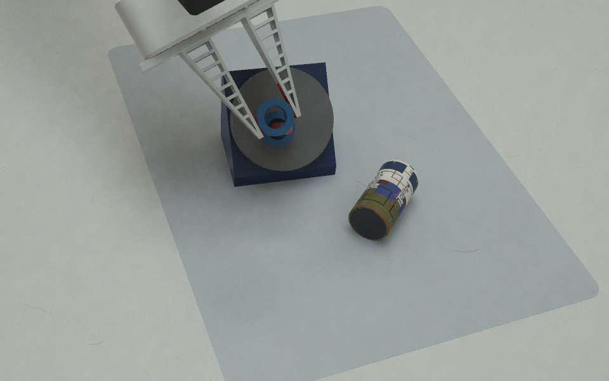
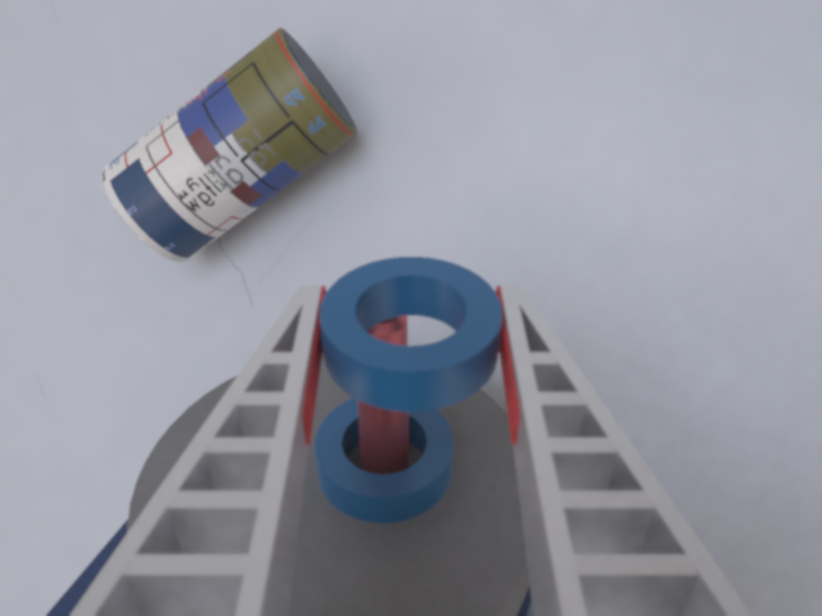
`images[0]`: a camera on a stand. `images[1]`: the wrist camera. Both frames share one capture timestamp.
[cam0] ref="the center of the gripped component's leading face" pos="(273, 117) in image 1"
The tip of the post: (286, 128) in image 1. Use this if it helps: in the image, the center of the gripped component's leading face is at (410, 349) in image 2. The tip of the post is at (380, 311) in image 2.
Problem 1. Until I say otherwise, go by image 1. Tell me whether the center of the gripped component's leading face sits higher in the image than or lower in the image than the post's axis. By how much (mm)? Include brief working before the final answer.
Leading end at (273, 117), post at (286, 128)
Gap along the axis ≈ 1.7 mm
Pushed straight on, it lands at (273, 117)
Its miss has a component of 10.2 px up in the image
Scale that way ≈ 1.37 px/mm
Offset = 10.2 / 1.37 = 7.4 mm
=> 7.4 mm higher
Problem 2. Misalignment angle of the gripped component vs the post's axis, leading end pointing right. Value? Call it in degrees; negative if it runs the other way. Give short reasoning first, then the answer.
Leading end at (273, 117)
10 mm back along its center line: (276, 117)
If it were straight, that would be at (276, 117)
The difference has a component of 0.0 px right
At about 1.37 px/mm, that's 0.0 / 1.37 = 0.0 mm
Its back end leans asin(0.0 / 10) = 0° that way
=> 0
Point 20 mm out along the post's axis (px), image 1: (292, 127)
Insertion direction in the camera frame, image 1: [-0.23, -0.05, 0.97]
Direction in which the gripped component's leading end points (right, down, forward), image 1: [-0.23, -0.05, 0.97]
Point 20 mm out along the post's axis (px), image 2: (376, 210)
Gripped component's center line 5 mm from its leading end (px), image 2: (410, 325)
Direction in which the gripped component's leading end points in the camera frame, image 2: [0.00, 0.78, 0.63]
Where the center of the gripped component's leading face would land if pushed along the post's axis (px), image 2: (410, 357)
